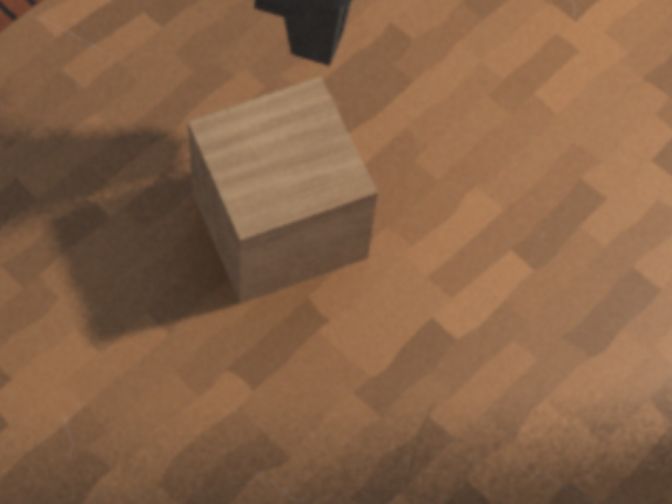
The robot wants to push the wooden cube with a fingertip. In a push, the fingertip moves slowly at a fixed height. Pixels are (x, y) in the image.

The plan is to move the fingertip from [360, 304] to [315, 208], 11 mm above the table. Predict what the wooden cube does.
It slides, and turns counterclockwise by about 40° (seen from above).
